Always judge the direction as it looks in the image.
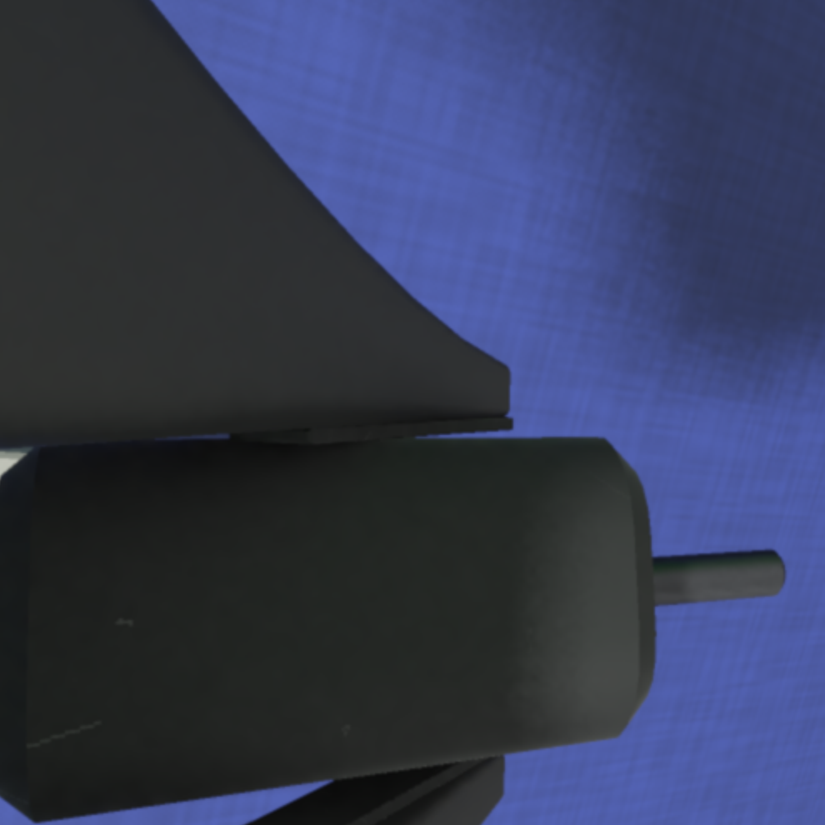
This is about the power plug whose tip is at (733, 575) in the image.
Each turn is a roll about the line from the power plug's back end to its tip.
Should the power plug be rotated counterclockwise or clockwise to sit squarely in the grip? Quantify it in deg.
clockwise, 11 deg
